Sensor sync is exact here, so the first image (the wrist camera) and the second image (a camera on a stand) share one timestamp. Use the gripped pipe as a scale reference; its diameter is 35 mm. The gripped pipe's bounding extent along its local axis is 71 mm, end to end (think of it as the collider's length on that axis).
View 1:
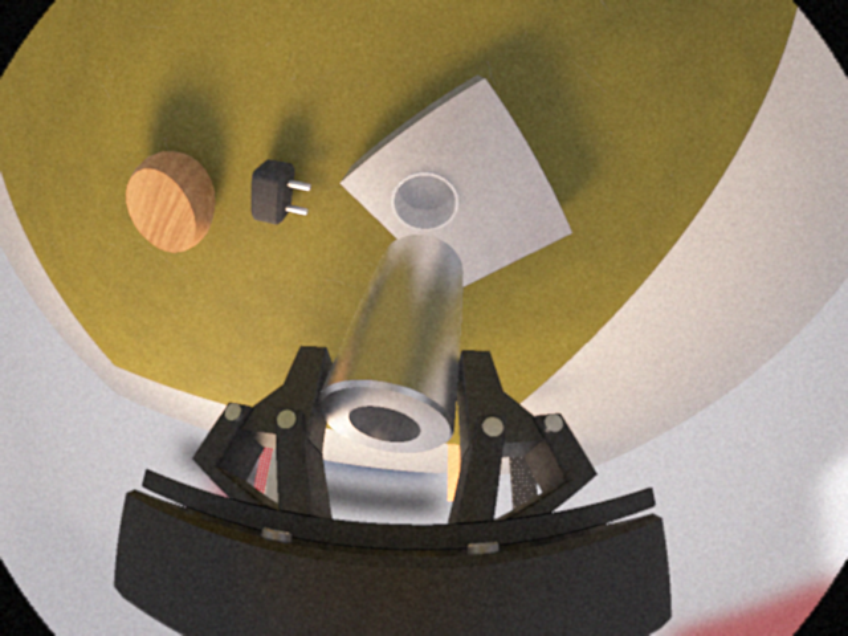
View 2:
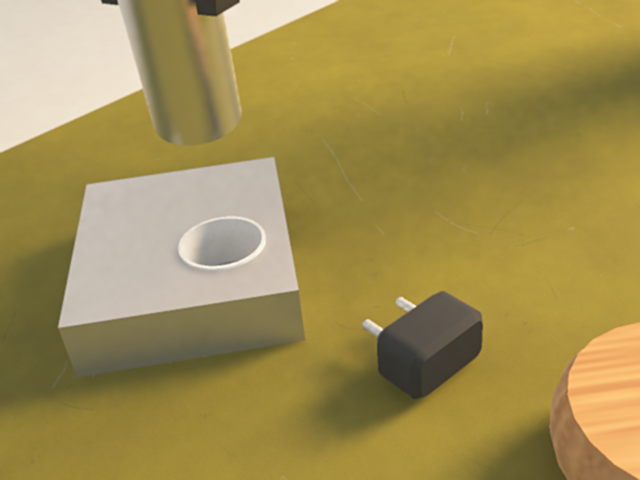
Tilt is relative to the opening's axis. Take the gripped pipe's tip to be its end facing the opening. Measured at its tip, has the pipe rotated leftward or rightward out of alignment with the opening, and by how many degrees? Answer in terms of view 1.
Rightward, 6.1°

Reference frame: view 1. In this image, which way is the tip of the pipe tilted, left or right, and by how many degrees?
Right, 6.1 degrees

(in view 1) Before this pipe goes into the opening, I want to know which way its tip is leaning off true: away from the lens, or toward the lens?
Away from the lens

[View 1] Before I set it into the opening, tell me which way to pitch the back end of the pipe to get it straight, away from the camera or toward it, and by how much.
Away from the camera by 8.4°

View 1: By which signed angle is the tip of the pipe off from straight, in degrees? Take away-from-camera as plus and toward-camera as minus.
+8.4°
